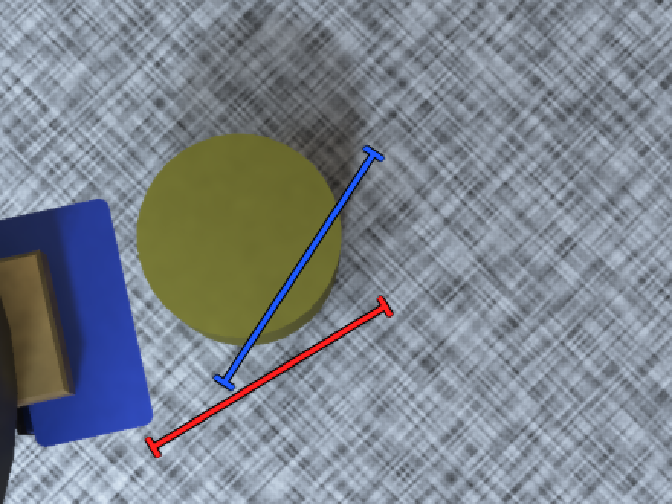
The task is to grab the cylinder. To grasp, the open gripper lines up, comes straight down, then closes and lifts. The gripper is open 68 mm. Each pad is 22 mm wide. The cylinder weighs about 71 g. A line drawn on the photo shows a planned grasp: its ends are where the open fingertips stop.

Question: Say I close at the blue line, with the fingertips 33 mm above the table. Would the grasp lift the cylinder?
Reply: Yes
